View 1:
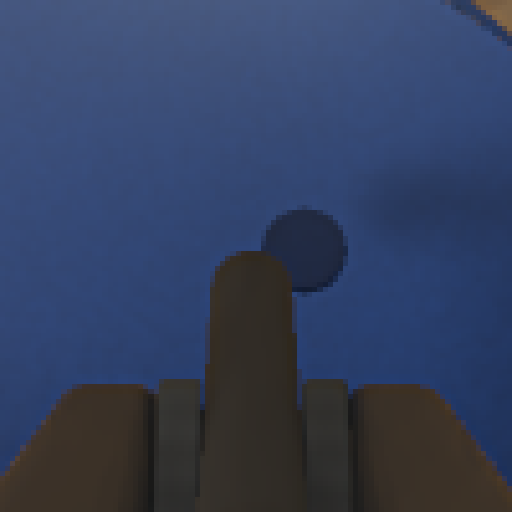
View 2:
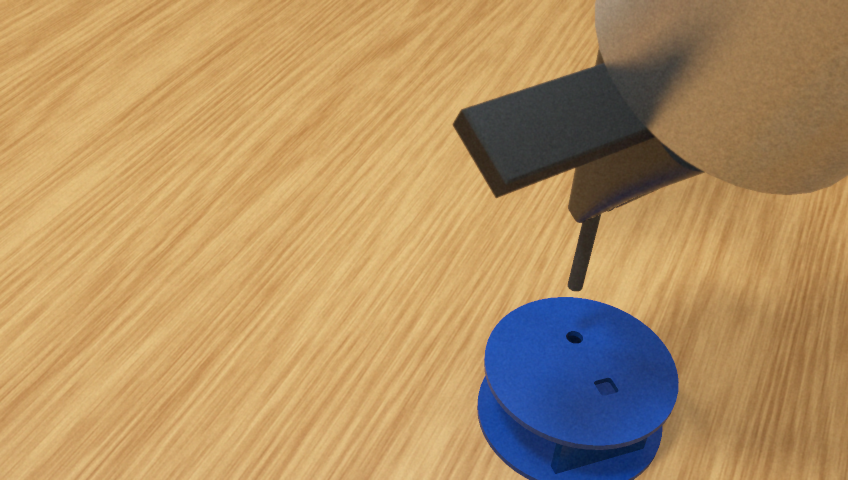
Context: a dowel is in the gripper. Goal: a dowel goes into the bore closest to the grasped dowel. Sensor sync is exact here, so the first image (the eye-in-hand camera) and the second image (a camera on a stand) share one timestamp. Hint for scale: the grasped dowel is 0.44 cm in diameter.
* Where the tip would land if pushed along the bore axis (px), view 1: (251, 224)
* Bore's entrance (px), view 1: (304, 250)
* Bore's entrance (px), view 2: (574, 337)
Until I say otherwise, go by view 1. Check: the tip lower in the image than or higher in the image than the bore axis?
Higher
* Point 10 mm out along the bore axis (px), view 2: (580, 314)
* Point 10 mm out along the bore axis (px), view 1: (307, 281)
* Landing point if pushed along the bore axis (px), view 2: (563, 337)
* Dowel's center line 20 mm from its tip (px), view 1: (252, 373)
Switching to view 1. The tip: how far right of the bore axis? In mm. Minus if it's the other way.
-3.1
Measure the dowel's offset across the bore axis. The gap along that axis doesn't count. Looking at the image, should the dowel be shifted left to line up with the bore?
No
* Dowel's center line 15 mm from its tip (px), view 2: (584, 247)
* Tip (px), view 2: (574, 286)
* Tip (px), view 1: (251, 289)
